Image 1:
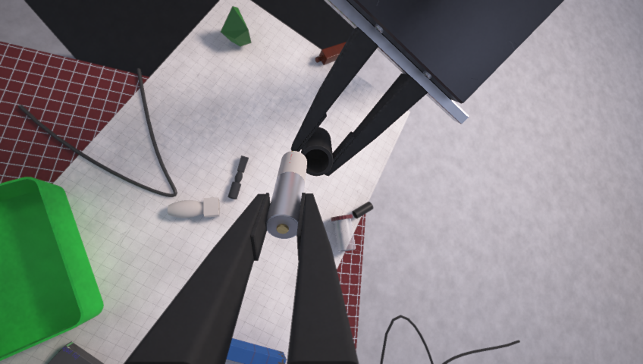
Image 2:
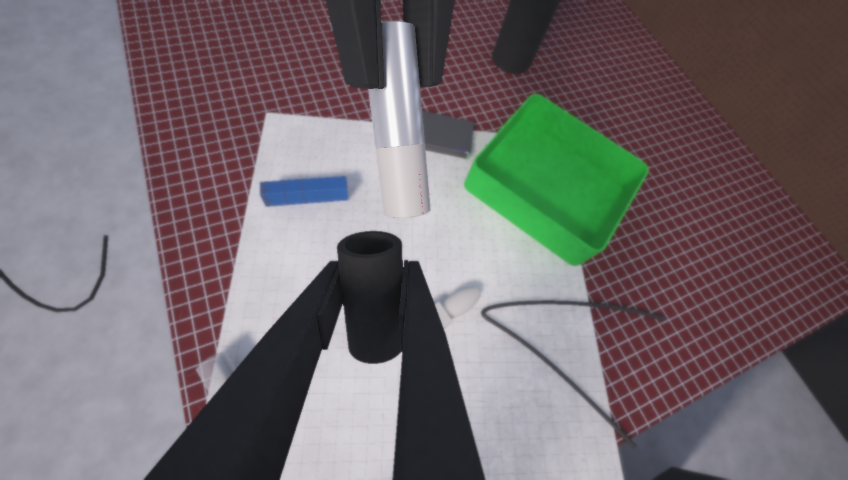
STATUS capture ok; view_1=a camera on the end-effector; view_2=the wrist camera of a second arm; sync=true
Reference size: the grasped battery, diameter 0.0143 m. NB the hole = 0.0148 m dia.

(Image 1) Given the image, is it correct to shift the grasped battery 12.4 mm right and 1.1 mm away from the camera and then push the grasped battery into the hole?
No. Swing the grasped battery's back end 9.9° toward the camera, pivoting on its leading end. Then make that move, and slide it straight in.
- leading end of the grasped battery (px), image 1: (294, 161)
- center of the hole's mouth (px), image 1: (316, 161)
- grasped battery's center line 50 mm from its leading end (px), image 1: (282, 227)
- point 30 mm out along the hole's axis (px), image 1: (315, 184)
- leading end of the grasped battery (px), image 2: (407, 213)
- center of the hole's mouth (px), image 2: (369, 243)
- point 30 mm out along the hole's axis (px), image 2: (362, 141)
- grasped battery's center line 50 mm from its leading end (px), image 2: (387, 28)
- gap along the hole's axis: 7.7 mm
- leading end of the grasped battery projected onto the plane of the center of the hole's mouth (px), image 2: (408, 235)
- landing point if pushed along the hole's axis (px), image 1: (295, 156)
